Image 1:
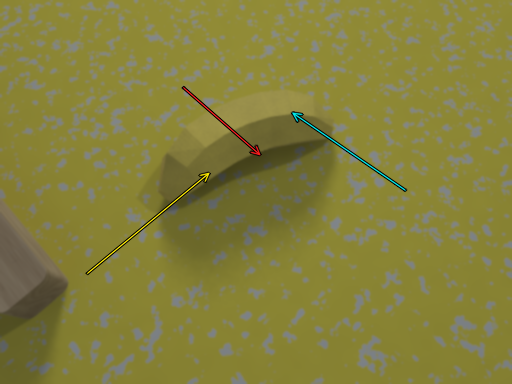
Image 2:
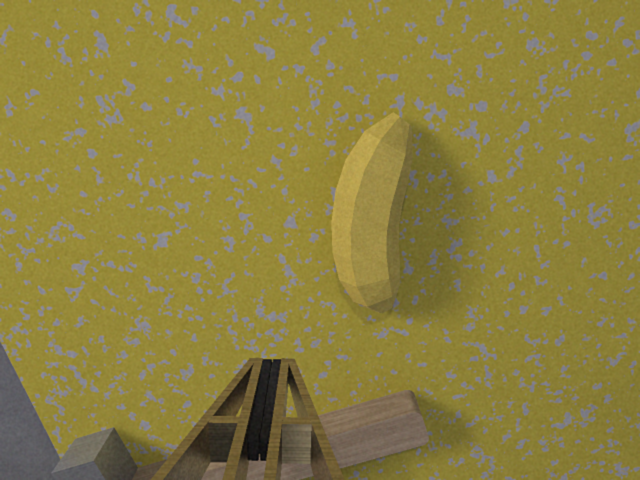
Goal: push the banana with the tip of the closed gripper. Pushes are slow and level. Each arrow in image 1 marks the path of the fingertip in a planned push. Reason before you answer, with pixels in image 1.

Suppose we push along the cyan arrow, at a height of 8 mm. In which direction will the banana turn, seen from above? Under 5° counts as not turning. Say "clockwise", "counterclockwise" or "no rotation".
Center of mass: (243, 135)
Path: (405, 190) to (293, 113)
Looking along the push, its line passes 32 mm right of the center of mass.
Pushing on the right turns it counterclockwise.
Answer: counterclockwise
